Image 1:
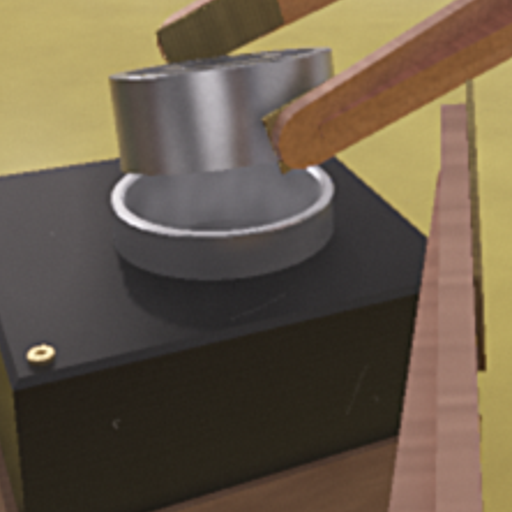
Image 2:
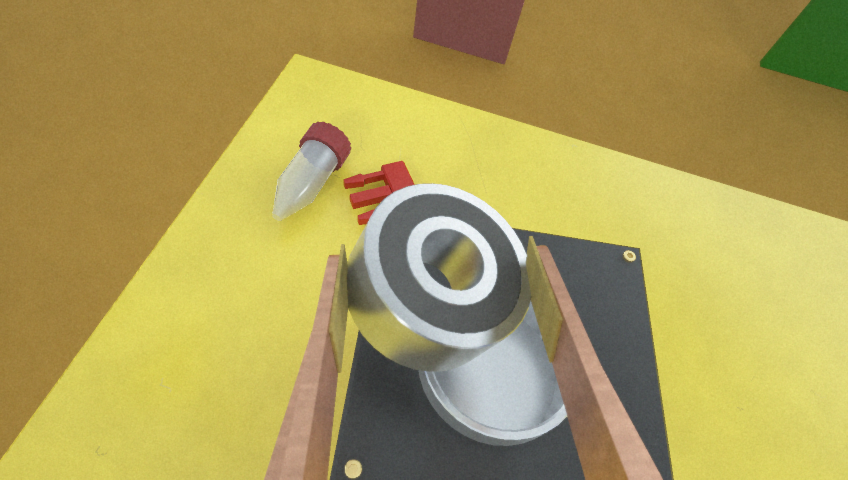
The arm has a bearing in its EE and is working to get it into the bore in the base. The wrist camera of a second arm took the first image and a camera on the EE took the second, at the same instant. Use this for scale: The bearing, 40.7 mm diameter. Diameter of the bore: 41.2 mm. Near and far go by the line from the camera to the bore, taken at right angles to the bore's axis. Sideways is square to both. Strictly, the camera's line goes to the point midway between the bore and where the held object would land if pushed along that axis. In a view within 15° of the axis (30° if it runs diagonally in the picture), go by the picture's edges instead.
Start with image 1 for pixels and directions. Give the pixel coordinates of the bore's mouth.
(224, 188)

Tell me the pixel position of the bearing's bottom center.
(234, 152)

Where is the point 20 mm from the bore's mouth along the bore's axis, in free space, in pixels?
(222, 99)

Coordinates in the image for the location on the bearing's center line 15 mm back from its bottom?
(223, 72)

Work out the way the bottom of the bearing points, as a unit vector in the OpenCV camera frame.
[0.11, 0.99, 0.10]

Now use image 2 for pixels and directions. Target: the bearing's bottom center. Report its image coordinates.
(424, 289)

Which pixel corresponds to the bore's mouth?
(503, 350)

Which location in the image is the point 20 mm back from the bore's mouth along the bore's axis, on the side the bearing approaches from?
(525, 323)

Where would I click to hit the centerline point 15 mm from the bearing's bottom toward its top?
(449, 262)

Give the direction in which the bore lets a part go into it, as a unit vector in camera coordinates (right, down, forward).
[-0.12, 0.52, 0.85]

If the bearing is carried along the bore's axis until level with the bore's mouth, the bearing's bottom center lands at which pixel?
(416, 318)

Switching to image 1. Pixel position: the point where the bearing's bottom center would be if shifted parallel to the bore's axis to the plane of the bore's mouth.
(236, 241)

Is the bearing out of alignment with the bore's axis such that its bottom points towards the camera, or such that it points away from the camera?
towards

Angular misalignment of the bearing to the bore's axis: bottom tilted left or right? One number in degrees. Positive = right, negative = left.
6

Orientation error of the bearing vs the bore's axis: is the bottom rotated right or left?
right

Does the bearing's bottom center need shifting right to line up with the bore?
no

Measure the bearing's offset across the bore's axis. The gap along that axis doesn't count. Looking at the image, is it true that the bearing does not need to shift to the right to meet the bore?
Yes

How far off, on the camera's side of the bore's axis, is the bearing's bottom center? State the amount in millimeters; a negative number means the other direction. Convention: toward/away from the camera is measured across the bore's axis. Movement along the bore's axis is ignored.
25.6
